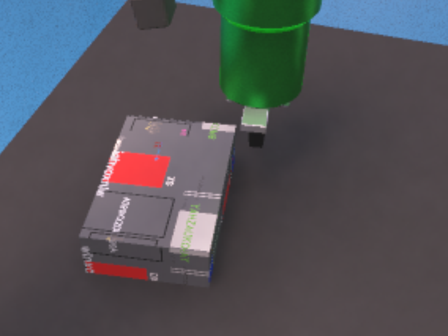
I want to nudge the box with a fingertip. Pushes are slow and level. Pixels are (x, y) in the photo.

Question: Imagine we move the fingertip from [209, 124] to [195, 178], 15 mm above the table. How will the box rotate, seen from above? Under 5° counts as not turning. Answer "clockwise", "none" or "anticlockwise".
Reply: clockwise
